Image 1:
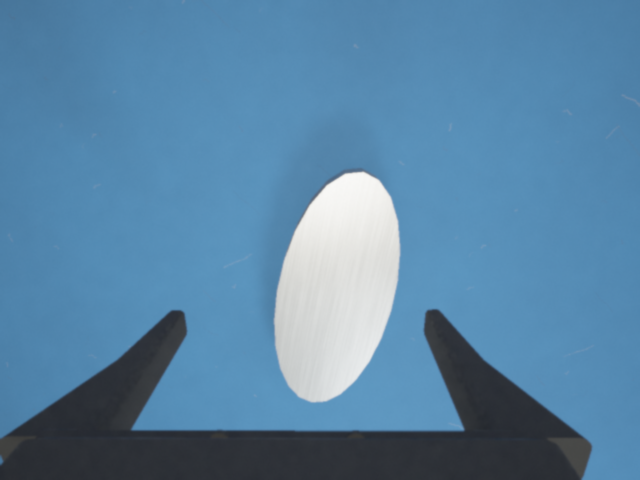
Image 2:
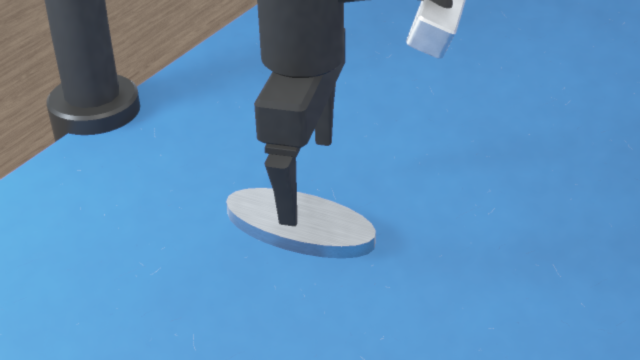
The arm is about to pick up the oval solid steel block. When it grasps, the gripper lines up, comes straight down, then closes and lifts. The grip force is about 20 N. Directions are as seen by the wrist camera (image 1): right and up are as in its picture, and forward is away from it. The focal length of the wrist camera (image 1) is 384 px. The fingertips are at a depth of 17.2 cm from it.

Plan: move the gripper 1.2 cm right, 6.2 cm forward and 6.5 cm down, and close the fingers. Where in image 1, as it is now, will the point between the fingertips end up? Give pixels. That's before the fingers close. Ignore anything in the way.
(328, 407)

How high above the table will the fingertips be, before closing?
0.3 cm

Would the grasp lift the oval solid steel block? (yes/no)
no
